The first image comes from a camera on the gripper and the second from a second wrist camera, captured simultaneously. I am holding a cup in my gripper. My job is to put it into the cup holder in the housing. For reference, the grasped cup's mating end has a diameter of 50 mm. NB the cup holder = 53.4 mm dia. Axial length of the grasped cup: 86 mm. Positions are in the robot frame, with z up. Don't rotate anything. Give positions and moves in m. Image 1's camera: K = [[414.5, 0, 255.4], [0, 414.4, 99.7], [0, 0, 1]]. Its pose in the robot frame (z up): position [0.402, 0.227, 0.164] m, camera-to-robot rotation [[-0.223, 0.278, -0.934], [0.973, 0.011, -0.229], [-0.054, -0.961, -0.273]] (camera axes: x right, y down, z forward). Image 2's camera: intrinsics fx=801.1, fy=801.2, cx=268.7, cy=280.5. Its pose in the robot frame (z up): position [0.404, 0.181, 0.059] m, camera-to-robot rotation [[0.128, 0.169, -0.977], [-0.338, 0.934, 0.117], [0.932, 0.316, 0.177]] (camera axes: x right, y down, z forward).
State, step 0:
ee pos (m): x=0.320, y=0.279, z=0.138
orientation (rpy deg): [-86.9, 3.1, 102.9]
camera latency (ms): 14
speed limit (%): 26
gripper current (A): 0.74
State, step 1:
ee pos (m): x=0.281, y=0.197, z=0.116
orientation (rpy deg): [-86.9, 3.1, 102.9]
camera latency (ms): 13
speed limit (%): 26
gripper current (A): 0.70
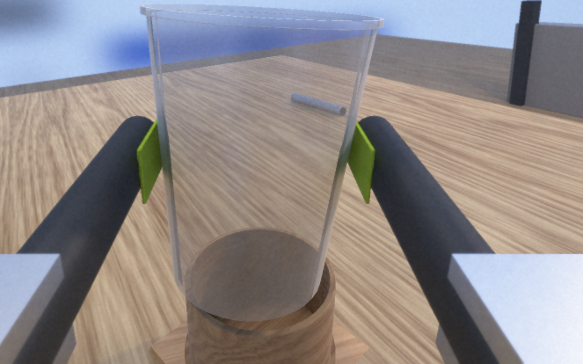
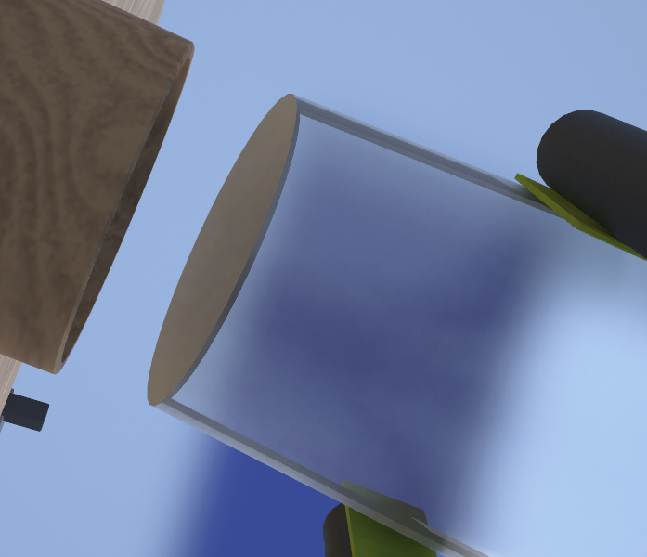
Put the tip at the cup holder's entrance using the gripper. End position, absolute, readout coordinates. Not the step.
x=0.266, y=0.197, z=0.102
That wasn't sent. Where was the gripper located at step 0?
x=0.320, y=0.279, z=0.138
